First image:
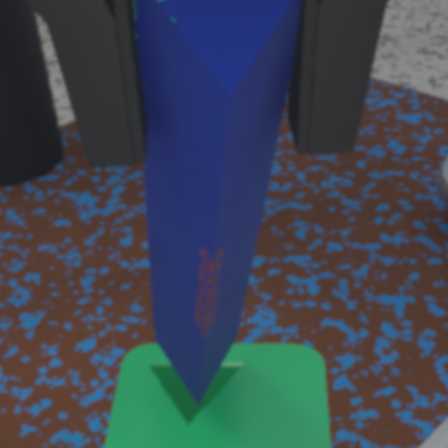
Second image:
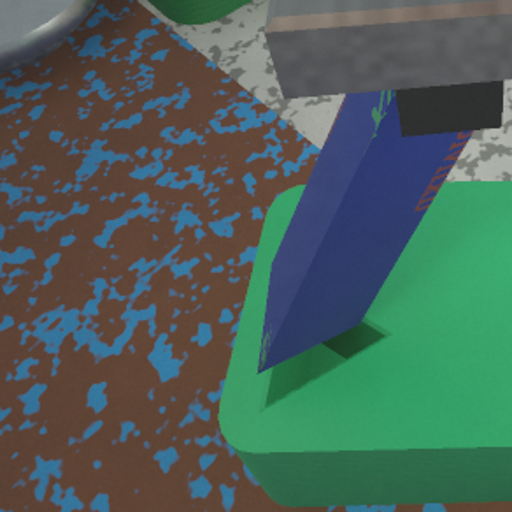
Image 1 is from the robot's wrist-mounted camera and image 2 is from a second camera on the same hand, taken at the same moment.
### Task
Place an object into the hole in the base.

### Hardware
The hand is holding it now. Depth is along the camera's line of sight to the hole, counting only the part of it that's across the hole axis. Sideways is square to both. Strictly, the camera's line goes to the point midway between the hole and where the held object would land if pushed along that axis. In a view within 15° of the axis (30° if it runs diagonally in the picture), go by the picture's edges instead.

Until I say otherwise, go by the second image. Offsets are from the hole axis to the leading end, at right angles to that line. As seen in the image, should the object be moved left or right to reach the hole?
Right

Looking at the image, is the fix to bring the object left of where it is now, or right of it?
The fix is to bring it right.

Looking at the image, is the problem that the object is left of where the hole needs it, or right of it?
It's left of it.

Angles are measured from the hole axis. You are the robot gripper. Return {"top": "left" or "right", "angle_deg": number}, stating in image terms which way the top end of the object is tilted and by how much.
{"top": "right", "angle_deg": 24}

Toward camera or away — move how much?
2 mm toward the camera.

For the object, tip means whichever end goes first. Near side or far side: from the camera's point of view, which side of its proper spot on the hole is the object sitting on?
Far side

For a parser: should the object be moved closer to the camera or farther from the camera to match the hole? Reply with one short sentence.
It should be moved closer to the camera.

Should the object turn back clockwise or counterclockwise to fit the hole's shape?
clockwise

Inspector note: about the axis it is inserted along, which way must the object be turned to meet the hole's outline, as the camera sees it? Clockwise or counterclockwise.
clockwise

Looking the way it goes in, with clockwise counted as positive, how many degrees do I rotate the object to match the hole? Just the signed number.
+6
